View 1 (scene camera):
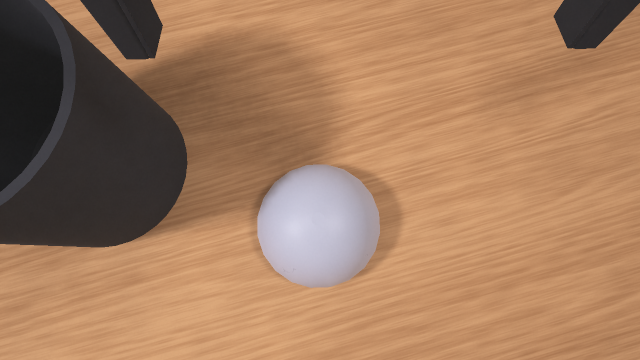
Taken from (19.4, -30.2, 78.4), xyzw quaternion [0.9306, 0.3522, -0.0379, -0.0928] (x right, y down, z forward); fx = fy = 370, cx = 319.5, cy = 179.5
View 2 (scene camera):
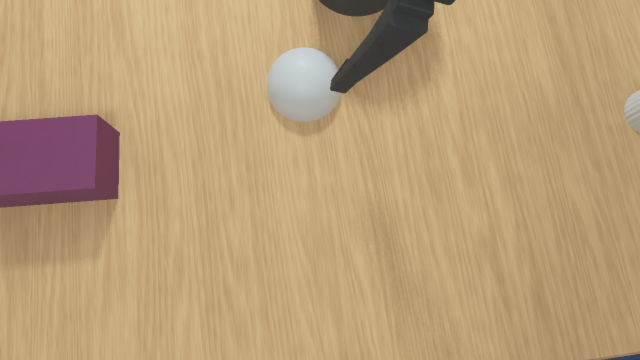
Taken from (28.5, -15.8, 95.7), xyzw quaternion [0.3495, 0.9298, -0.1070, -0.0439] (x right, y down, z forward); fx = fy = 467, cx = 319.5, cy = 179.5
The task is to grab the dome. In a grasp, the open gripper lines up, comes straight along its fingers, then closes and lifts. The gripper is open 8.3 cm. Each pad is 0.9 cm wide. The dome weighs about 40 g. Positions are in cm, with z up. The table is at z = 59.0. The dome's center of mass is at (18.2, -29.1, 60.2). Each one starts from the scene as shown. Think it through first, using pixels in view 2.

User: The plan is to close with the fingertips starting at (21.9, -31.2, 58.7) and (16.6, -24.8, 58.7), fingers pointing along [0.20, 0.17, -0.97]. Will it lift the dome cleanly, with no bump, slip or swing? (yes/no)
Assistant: Open fingertips: (256, 97) and (353, 111)
Their height above the table: -0.3 cm
Way in: a finger hits the table at (355, 104).
Answer: no

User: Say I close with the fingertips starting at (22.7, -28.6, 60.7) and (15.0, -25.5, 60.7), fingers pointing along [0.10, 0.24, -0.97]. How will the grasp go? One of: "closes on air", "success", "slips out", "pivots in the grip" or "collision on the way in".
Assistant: Open fingertips: (265, 115) and (363, 84)
Their height above the table: 1.7 cm
Way in: clear.
The fingers overlap it by 1.3 cm from their tips.
They meet a corner or a slope.
That's too steep for friction to hold.
Answer: slips out

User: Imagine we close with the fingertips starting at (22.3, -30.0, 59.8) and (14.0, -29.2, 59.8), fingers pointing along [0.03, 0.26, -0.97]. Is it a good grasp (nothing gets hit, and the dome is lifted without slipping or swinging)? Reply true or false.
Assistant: Open fingertips: (259, 104) and (341, 51)
Their height above the table: 0.8 cm
Way in: clear.
The fingers overlap it by 2.3 cm from their tips.
Width at the pads: 5.9 cm
Once gripped, the pads press on it about 20° from head-on.
Weight: about 40 g
Center of mass: (303, 80)
The pads can hold that.
Answer: true

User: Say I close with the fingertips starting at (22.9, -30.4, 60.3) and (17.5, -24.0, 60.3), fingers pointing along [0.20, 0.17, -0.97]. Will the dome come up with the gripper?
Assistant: Open fingertips: (250, 103) and (352, 118)
Their height above the table: 1.3 cm
Way in: clear.
The fingers overlap it by 1.4 cm from their tips.
They only catch its edge, so the first finger pushes it aside.
Answer: No

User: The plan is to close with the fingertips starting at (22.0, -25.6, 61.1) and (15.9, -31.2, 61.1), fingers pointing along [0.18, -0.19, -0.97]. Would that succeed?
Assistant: Open fingertips: (296, 136) and (308, 40)
Their height above the table: 2.1 cm
Way in: clear.
The fingers overlap it by 1.2 cm from their tips.
They meet a corner or a slope.
That's too steep for friction to hold.
Answer: No
